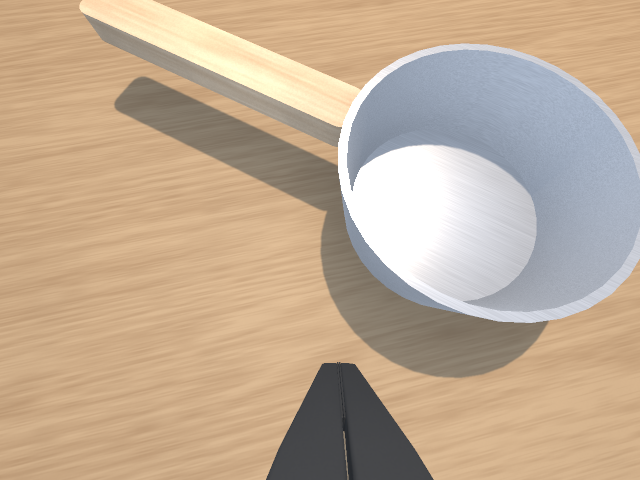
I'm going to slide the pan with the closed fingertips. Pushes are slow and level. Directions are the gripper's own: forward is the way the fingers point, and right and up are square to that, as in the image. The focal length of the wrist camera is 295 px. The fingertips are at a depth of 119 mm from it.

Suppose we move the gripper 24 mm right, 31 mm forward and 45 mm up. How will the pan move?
It slides along with almost no turn.
